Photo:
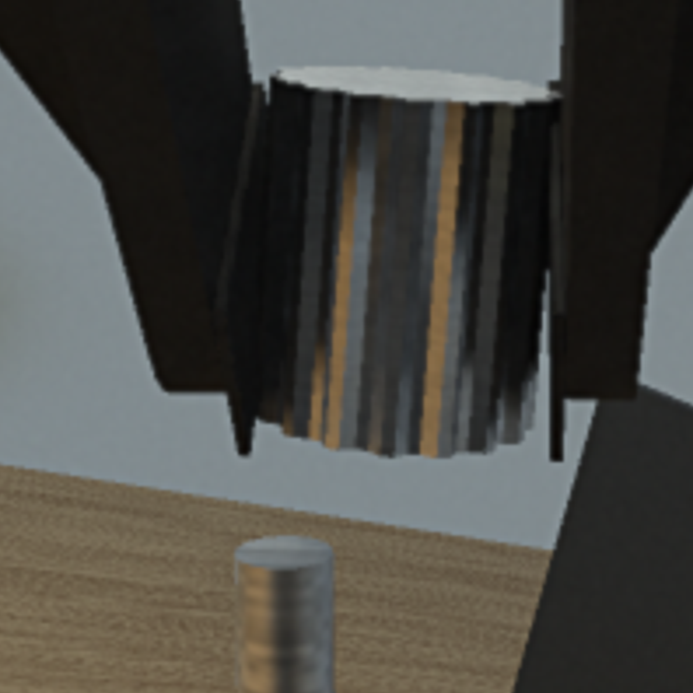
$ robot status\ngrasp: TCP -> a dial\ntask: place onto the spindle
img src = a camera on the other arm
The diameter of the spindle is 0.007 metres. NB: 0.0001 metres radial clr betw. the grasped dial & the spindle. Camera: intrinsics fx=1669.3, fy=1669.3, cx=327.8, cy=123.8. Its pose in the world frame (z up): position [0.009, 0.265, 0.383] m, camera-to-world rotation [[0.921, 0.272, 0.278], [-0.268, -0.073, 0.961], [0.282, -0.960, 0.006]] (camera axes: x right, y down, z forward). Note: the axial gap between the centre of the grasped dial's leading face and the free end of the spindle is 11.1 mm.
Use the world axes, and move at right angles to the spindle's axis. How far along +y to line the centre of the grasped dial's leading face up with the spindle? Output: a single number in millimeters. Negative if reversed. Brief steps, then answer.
Move right ≈ -7.5 mm, along [0.92, -0.27, 0.29]
Move to the far side ≈ 4.1 mm, along [0.26, 0.96, 0.08]
y: -7.5 × -0.27 + 4.1 × 0.96 = 6.0 mm
Answer: 6.0
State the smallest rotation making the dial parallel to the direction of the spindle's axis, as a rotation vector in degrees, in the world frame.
[-4, -4, -1]
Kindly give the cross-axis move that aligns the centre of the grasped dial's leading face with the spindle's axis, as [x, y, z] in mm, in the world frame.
[-5.9, 5.9, -1.9]
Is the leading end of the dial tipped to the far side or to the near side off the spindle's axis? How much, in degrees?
far side, 3 degrees
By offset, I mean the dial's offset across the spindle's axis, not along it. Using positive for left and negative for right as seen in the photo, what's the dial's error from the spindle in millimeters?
-7.5 mm
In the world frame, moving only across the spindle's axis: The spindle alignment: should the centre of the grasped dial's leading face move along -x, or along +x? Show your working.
Move right ≈ -7.5 mm, along [0.92, -0.27, 0.29]
Move to the far side ≈ 4.1 mm, along [0.26, 0.96, 0.08]
x: -7.5 × 0.92 + 4.1 × 0.26 = -5.8 mm
Answer: -x
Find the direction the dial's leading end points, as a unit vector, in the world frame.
[0.24, 0.07, -0.97]
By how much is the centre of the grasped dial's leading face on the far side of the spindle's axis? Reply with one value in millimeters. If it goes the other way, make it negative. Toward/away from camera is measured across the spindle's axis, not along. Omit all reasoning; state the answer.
-4.1
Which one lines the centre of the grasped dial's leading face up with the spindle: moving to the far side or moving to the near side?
far side
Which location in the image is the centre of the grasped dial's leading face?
(390, 411)
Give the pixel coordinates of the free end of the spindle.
(284, 551)
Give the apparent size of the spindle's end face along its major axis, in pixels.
98 px
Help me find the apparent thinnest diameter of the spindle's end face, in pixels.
33 px
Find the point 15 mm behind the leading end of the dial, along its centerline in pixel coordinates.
(407, 194)
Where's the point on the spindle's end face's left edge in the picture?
(235, 552)
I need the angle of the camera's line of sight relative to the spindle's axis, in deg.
71 degrees
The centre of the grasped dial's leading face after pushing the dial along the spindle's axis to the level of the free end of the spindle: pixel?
(392, 570)
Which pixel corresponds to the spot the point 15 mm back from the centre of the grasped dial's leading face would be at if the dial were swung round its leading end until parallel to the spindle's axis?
(388, 192)
